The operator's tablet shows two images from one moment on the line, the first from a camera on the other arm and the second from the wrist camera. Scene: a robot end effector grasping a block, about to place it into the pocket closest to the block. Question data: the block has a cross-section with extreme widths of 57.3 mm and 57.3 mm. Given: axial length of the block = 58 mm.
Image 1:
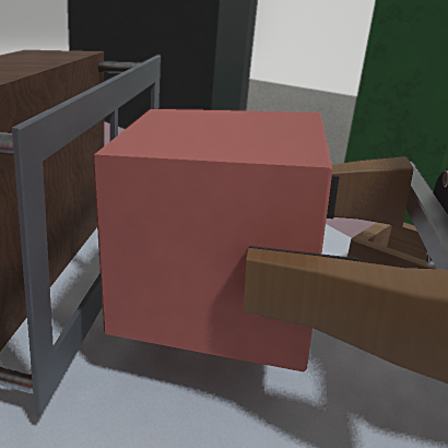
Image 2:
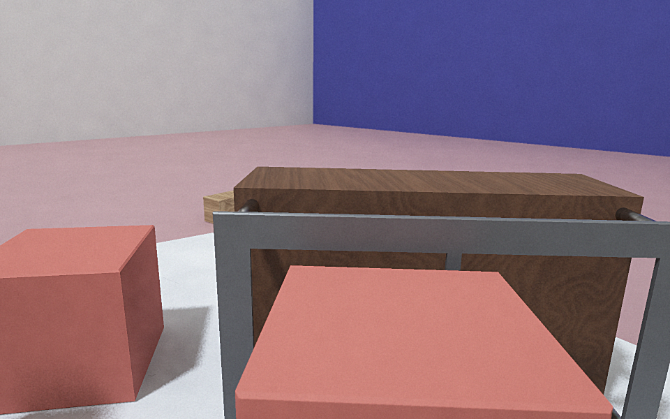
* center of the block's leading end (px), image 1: (128, 211)
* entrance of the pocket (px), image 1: (87, 221)
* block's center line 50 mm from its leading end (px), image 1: (287, 226)
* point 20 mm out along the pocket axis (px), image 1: (148, 229)
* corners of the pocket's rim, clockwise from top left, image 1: (42, 161), (114, 110), (114, 257), (53, 354)
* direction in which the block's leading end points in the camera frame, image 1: [-0.94, -0.08, 0.34]
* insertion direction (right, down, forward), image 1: [-0.95, -0.11, 0.30]
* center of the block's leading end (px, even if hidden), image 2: (389, 360)
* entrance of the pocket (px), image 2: (346, 338)
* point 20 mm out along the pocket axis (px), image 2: (346, 379)
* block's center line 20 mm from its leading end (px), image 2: (394, 405)
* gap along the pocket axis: 10.0 mm
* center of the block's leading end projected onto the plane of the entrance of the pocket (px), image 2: (386, 341)
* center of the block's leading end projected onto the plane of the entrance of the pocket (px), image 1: (99, 207)

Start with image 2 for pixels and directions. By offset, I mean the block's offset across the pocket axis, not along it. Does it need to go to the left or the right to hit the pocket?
left

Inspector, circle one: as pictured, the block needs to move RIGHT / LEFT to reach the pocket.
Left

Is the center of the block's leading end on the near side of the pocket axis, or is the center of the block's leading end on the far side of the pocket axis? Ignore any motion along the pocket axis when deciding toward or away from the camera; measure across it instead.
far side

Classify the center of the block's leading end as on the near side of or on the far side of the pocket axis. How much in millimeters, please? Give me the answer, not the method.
far side, 1.9 mm

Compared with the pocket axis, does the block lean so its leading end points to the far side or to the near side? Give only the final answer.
far side

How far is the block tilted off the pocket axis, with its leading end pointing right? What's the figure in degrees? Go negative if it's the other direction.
1

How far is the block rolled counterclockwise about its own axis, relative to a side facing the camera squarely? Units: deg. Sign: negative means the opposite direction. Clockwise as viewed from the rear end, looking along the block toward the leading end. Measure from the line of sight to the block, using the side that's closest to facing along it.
-9

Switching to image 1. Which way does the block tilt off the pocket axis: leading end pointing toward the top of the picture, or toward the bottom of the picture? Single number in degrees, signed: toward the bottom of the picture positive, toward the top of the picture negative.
2
